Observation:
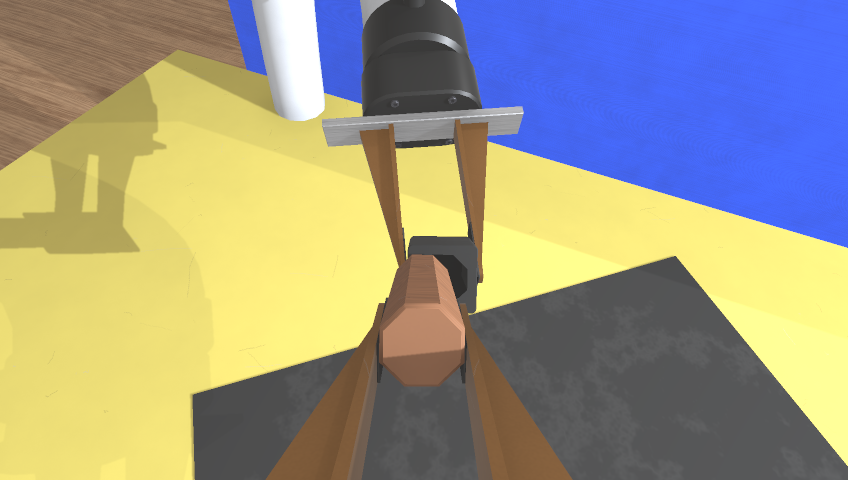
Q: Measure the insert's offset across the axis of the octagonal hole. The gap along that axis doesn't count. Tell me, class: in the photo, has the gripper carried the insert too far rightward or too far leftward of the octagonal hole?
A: It has carried it too far leftward.

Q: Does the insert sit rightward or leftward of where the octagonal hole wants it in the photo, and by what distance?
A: Leftward, 9.7 mm

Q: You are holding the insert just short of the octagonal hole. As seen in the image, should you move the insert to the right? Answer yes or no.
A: Yes
